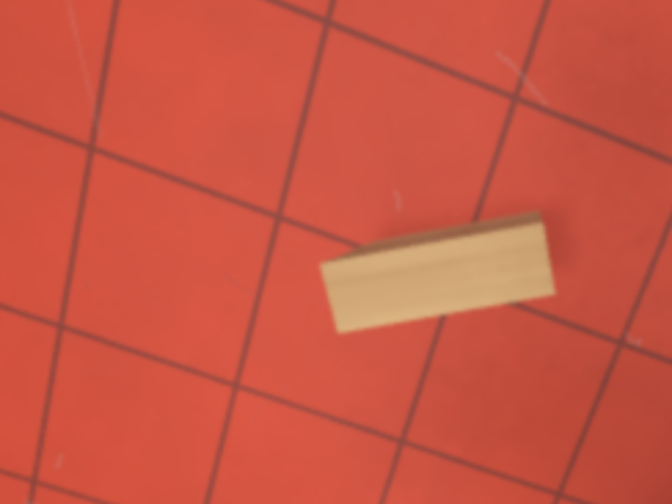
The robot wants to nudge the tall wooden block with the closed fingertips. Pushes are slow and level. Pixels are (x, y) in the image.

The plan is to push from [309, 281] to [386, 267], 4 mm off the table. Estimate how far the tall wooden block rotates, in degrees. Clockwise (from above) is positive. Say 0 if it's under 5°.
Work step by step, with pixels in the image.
In the image, it goes mostly right.
The center of mass is at [451, 263]. Projected to the push's height, it's at [460, 253].
The push's line passes through the center of mass.
Pushing right, through the center of mass, slides it with almost no turn.
Answer: 0
